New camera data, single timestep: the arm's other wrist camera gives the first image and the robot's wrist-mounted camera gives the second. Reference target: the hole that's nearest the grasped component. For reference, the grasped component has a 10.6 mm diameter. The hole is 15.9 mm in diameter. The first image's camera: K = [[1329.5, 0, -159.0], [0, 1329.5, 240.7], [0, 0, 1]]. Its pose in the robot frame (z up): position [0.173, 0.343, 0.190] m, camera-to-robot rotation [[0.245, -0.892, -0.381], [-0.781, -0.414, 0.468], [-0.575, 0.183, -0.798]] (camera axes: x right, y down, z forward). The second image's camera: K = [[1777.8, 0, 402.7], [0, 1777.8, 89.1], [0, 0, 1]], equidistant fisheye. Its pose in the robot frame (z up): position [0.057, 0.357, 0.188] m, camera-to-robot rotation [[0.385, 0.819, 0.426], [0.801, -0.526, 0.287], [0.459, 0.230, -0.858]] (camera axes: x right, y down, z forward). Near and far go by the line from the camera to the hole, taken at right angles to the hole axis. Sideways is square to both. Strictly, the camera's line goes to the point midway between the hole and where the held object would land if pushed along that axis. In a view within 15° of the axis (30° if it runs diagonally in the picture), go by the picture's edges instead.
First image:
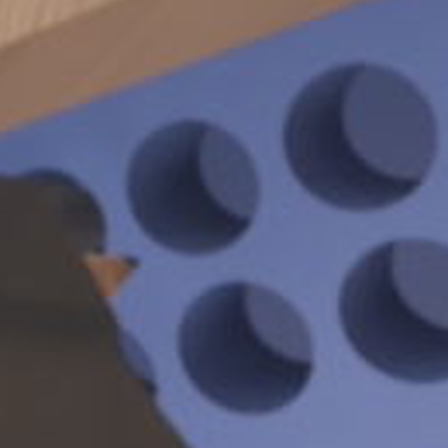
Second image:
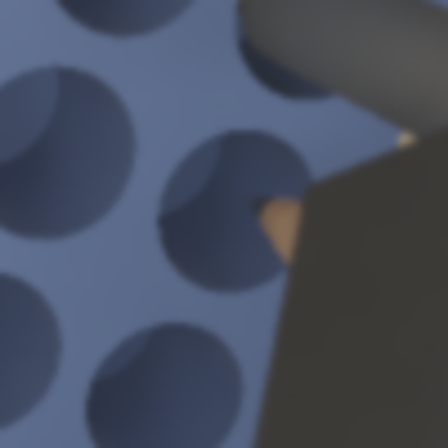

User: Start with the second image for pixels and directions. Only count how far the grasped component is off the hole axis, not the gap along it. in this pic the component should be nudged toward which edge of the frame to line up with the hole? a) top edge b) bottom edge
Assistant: b
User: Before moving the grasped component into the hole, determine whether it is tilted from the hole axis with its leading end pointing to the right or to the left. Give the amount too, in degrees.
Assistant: Left, 1°
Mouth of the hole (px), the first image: (190, 188)
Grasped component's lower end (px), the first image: (135, 261)
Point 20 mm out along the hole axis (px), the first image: (119, 217)
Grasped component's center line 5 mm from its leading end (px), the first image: (114, 270)
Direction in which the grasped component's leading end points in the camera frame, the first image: [0.60, -0.18, 0.78]
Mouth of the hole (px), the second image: (238, 212)
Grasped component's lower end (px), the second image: (255, 202)
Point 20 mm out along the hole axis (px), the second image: (330, 282)
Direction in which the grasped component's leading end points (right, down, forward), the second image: [-0.48, -0.20, 0.85]
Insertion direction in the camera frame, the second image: [-0.46, -0.23, 0.86]
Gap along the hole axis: 1.26 cm
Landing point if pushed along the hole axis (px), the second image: (201, 162)
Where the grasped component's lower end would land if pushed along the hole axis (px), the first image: (178, 239)
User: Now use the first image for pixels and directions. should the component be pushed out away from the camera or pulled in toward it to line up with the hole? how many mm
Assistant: pulled in toward the camera, 4.1 mm
